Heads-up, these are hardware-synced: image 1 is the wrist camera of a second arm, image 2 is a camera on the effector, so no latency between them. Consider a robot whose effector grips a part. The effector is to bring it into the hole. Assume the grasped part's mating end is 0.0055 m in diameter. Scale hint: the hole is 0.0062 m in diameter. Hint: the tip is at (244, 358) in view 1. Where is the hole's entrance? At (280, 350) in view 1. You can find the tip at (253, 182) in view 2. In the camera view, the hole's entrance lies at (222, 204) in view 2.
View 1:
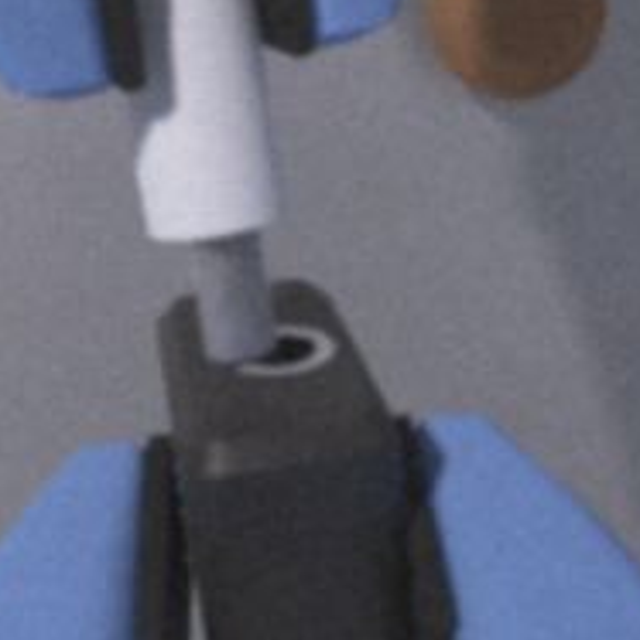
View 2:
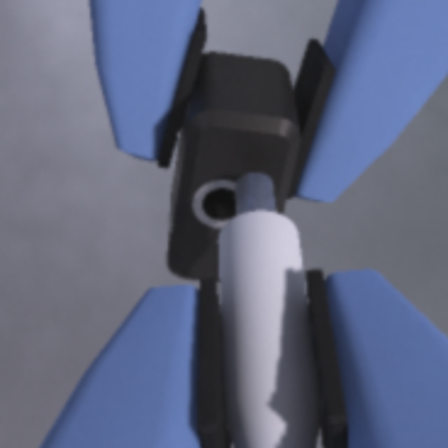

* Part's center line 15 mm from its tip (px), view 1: (209, 168)
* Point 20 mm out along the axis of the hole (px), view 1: (252, 118)
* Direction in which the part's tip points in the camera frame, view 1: [0.18, 0.97, 0.17]
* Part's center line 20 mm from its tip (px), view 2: (262, 292)
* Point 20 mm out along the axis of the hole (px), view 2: (224, 296)
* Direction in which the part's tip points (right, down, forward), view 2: [-0.03, -0.61, 0.79]
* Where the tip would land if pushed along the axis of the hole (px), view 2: (252, 170)
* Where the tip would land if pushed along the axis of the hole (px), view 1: (249, 393)
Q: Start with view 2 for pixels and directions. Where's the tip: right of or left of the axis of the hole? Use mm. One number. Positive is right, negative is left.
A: 5
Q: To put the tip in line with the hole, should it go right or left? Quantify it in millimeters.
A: 5 mm left
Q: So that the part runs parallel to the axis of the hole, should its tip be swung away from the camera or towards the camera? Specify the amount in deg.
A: 8° away
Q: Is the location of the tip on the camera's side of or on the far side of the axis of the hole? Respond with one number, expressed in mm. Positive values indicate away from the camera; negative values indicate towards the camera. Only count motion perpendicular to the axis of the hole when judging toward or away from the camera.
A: -6
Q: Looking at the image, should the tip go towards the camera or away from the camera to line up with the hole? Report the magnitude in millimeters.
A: 6 mm away
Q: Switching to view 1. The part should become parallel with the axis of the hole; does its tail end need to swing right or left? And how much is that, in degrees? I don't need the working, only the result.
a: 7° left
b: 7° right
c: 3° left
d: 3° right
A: d
